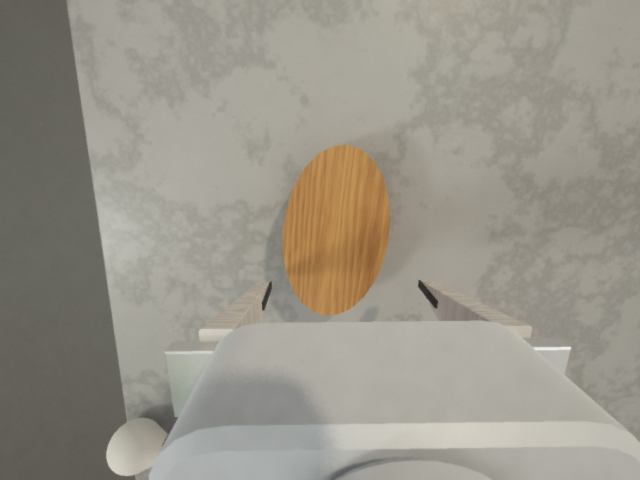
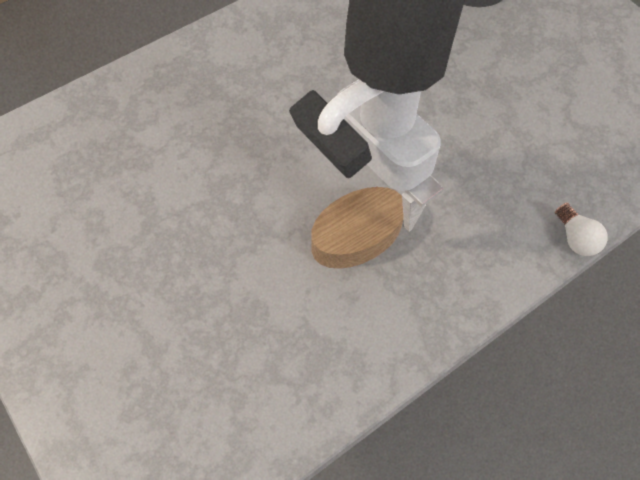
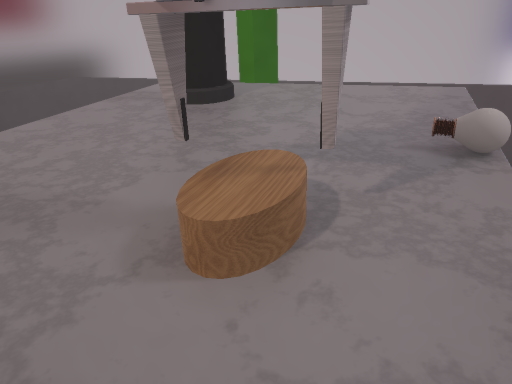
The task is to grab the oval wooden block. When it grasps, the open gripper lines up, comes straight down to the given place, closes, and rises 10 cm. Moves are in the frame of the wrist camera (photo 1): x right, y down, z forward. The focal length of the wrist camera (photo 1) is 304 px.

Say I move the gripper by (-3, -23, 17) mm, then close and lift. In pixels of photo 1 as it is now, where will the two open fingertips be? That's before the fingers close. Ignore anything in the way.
(271, 242) and (404, 241)

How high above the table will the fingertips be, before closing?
19 mm

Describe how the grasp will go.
It's held firmly, and lifts cleanly.

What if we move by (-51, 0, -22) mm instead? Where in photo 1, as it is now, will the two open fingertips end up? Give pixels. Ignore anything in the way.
(158, 291) and (327, 289)

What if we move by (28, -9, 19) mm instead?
(322, 265) and (453, 264)
